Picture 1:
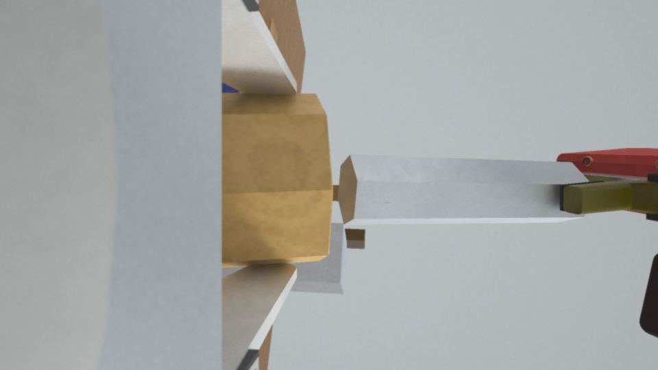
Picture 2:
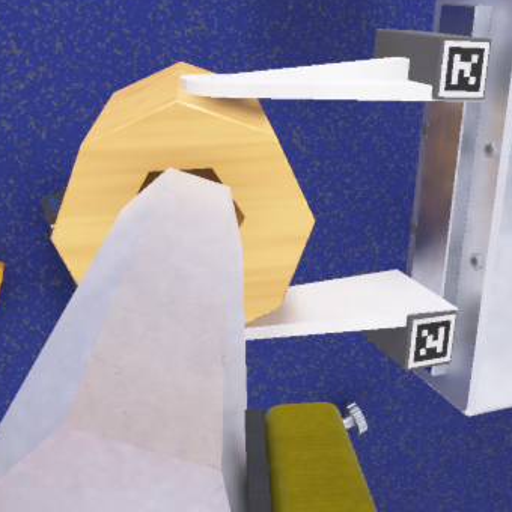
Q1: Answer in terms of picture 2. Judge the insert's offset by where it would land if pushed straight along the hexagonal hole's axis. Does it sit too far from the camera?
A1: No.
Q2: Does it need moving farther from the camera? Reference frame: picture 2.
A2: Yes.
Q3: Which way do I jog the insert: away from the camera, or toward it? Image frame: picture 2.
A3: away
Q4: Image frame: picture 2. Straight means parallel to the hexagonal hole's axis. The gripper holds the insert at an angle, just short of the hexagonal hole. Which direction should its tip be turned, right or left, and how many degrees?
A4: Left, 3.4 degrees
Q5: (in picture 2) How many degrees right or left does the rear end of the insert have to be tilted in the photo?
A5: 3.4° right.
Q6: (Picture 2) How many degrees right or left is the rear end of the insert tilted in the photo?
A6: 3.4° left.
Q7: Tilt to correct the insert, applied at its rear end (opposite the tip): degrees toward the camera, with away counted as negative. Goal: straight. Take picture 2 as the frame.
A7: -2.9°
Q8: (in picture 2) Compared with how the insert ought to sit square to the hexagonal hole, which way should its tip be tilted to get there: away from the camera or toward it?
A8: Toward it
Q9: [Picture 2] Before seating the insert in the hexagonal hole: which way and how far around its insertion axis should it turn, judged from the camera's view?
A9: counterclockwise 21.2°
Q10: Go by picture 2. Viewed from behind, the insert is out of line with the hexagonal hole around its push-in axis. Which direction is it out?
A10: Clockwise
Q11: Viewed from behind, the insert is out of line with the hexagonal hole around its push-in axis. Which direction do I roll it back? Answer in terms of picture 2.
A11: Counterclockwise
